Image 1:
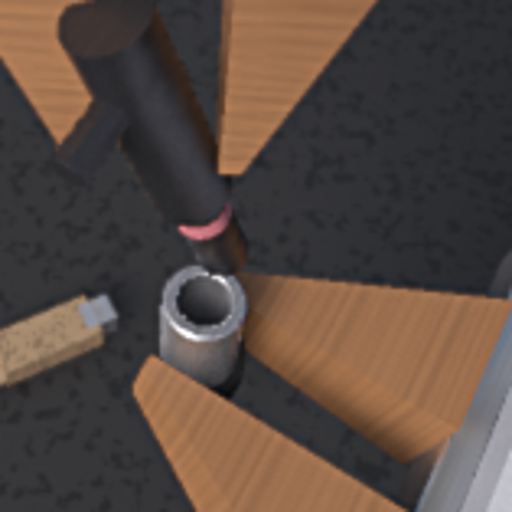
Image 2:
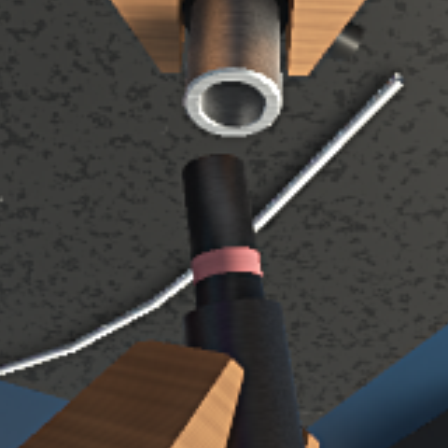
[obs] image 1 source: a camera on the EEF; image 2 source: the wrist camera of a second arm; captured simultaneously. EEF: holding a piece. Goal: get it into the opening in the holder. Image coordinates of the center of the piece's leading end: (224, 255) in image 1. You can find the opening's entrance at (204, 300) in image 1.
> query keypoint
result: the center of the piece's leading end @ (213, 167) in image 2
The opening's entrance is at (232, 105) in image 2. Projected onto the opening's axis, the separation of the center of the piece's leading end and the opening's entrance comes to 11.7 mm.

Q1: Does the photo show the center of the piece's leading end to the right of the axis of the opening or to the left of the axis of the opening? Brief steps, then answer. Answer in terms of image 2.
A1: Leading end at (213, 167), opening at (232, 105)
Gap along the axis ≈ 11.7 mm
Pushed straight in, it lands at (216, 97)
Its miss has a component of 16.0 px to the left
Scale that way ≈ 7.62 px/mm
Offset = 16.0 / 7.62 = 2.1 mm
Final answer: left

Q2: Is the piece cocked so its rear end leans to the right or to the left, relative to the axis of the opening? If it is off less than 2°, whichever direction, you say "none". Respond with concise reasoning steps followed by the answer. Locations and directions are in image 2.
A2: Leading end at (213, 167)
30 mm back along its center line: (247, 437)
If it were straight, that would be at (200, 412)
The difference has a component of 49.5 px to the right
At about 10.17 px/mm, that's 49.5 / 10.17 = 4.9 mm
Its rear end leans asin(4.9 / 30) = 9° that way, so its leading end points to the left
Final answer: right

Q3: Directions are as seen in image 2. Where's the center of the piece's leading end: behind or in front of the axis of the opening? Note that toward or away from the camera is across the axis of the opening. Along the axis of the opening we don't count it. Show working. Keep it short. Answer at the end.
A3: Image 2: leading end at (213, 167), opening at (232, 105)
Image 1: leading end at (224, 255), opening at (204, 300)
Let g be the gap along the axis, d the offset away from image 2's camera, and s the offset to the right in image 2
s ≈ -2.1 mm
In image 2 it looks 7.5 mm out along the axis: 0.72 g + 0.69 d + 0.01 s = 7.5
In image 1 it looks 2.1 mm across the axis (right is positive): -0.91 d - 0.41 s = 2.1
Solving: g = 11.8 mm, d = -1.4 mm
Final answer: in front

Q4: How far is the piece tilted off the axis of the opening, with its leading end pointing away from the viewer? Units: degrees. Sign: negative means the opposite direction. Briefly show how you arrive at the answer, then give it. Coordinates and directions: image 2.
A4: If it were straight, the piece would be seen about 50° from end-on
It's seen about 66° from end-on
Its rear end leans 66 - 50 = 16° away from the viewer, so its leading end points toward the viewer
Final answer: -16
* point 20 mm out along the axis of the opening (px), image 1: (213, 231)
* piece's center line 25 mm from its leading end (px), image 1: (175, 158)
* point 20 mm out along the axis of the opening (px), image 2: (228, 231)
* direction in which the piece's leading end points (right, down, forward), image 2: [-0.12, -0.83, 0.54]
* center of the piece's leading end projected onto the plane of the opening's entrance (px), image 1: (219, 293)
